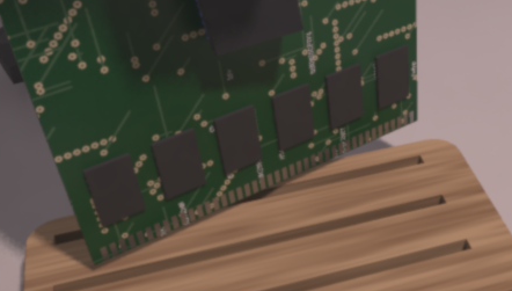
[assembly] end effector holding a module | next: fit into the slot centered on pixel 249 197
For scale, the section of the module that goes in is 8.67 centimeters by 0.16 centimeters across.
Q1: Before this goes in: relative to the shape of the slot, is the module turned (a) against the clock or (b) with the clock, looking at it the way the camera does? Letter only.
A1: a

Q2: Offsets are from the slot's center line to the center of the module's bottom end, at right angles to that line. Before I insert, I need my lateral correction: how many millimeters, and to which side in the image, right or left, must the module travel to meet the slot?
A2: 5.8 mm, left

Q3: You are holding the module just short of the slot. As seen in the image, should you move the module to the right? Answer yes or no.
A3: No
